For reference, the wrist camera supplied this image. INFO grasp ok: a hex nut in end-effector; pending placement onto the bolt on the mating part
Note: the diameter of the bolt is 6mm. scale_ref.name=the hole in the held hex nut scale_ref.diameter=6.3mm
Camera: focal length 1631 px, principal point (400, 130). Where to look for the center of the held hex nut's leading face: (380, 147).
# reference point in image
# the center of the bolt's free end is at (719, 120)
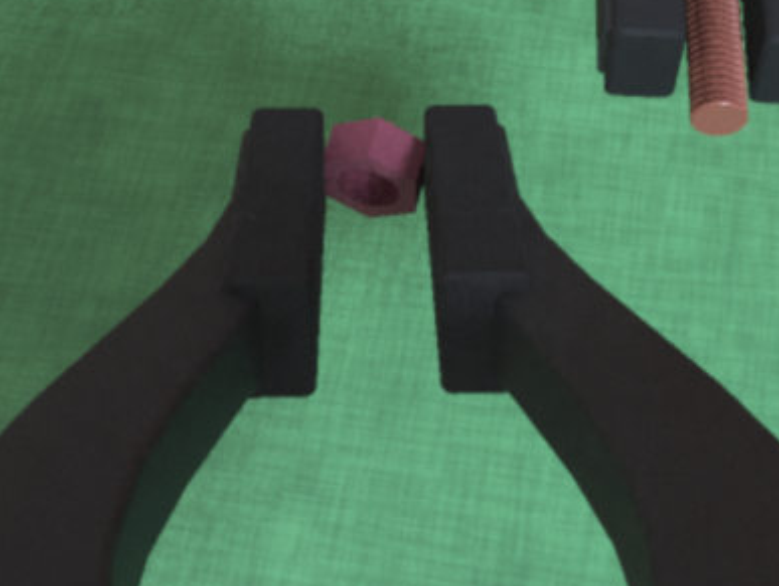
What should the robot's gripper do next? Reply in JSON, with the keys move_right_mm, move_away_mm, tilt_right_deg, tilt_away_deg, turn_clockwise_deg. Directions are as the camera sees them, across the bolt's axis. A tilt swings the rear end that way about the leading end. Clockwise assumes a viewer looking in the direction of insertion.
{"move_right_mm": 34.0, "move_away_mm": -0.2, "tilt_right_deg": 10, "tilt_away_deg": 1, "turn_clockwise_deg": 0}

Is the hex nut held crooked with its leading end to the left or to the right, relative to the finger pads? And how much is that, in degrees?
Right, 15 degrees

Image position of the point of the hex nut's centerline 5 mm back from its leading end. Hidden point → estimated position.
(368, 187)

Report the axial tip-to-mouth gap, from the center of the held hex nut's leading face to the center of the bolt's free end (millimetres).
4 mm

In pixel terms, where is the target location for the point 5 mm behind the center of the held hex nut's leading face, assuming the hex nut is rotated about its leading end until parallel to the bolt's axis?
(377, 188)
